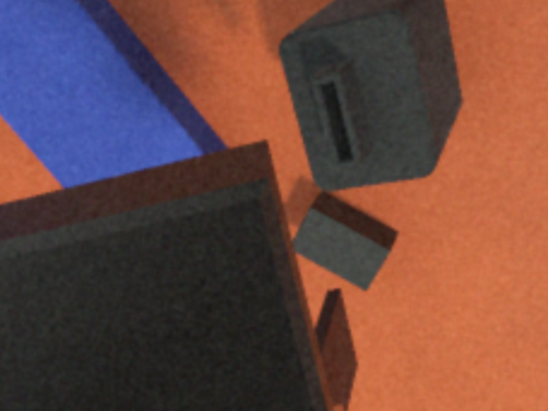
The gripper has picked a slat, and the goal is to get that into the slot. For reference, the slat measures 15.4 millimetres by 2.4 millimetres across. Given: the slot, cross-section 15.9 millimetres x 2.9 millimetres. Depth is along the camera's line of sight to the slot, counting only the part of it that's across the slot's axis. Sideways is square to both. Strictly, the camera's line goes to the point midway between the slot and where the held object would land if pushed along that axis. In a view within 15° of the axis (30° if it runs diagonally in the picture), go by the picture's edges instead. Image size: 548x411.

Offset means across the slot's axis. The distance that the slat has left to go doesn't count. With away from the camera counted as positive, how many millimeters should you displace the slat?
-16.9 mm
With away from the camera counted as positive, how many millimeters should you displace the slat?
-16.9 mm
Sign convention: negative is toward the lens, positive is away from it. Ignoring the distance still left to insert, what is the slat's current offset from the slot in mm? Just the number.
16.9
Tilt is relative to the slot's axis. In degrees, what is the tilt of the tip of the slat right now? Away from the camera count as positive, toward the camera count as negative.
+4°
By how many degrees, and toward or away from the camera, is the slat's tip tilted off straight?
4 degrees, away from the camera.
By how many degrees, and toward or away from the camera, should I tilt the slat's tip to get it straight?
4 degrees, toward the camera.
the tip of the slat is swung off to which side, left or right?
left
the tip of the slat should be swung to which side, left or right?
right
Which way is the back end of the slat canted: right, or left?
It's canted right.
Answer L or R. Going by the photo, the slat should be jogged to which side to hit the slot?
L
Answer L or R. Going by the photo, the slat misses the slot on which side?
R
